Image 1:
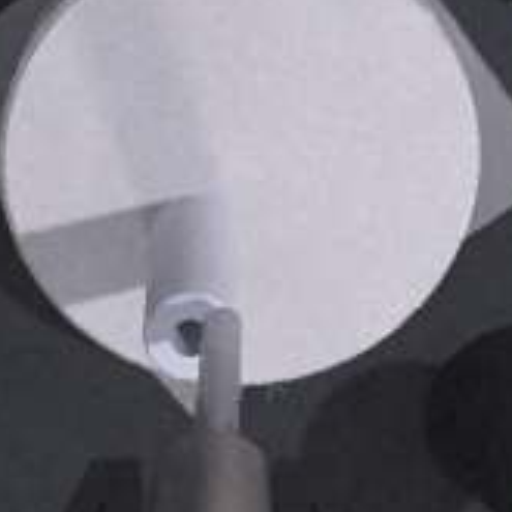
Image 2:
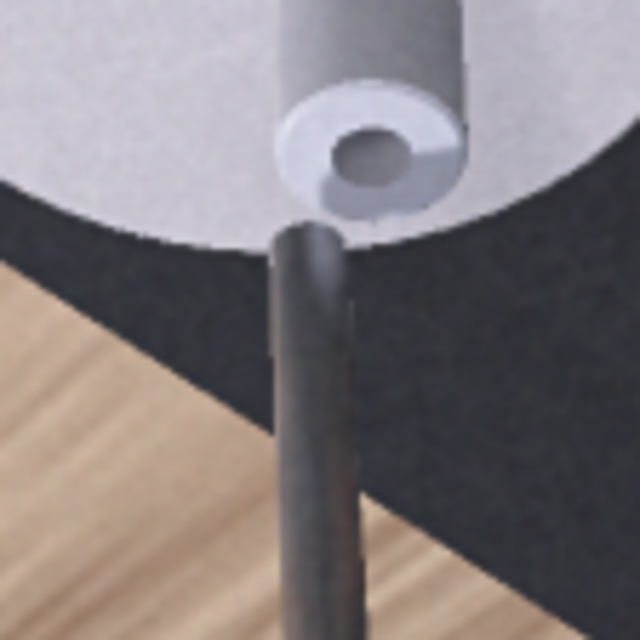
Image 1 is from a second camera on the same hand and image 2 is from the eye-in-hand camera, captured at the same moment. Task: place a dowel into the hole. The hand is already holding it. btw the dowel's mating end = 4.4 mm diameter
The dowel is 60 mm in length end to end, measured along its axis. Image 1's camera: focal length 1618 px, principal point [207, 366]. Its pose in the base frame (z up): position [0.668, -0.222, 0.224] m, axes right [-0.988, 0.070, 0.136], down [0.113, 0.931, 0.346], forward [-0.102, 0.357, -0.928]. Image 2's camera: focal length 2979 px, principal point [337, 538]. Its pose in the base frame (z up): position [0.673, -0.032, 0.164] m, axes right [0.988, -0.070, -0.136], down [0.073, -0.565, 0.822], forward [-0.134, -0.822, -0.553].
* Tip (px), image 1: [222, 324]
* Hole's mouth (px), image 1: [190, 338]
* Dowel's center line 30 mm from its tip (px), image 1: [213, 460]
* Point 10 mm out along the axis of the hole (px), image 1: [189, 378]
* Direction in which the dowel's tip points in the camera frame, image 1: [0.04, -0.45, 0.89]
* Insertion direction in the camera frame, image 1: [0.00, -0.45, 0.89]
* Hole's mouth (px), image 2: [371, 157]
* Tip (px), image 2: [308, 249]
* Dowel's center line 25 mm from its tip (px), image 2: [322, 586]
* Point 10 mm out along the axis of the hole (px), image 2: [373, 281]
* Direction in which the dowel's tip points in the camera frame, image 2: [-0.04, -0.76, 0.65]
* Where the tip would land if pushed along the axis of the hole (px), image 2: [308, 203]
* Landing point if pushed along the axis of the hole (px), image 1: [222, 310]
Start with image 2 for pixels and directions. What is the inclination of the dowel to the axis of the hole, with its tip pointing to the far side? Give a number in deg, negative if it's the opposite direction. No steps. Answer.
+0.1
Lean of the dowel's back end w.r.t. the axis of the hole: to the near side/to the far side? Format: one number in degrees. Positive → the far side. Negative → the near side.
-0.1
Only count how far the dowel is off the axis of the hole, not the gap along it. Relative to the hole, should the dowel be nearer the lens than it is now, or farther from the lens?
Nearer
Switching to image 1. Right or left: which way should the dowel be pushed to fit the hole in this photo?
It should be pushed to the left.
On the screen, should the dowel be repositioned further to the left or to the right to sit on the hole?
It should be repositioned further to the left.
